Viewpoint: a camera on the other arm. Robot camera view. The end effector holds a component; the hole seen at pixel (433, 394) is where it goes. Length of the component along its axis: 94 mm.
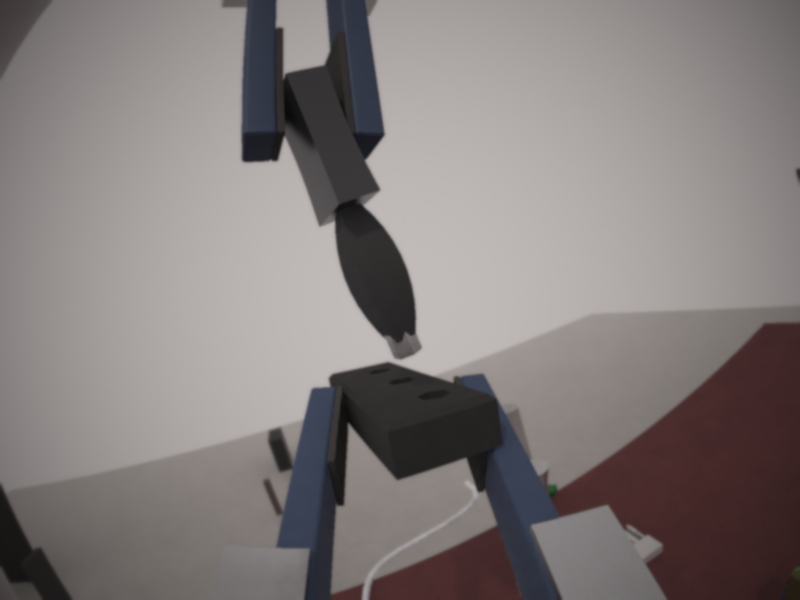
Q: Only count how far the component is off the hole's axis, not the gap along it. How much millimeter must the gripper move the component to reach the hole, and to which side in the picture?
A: 5.7 mm to the right

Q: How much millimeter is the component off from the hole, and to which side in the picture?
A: 5.7 mm to the left

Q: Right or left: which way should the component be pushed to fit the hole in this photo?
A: It should be pushed to the right.

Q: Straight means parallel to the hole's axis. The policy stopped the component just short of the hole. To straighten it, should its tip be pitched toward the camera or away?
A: Its tip should be pitched toward the camera.

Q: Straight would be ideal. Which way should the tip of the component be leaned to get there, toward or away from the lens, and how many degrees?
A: Toward the lens, 6°

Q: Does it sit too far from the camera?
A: Yes.

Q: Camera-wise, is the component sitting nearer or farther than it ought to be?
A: farther

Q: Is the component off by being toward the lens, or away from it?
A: Away from the lens, 9.9 mm.

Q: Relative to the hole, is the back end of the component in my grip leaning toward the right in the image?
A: No
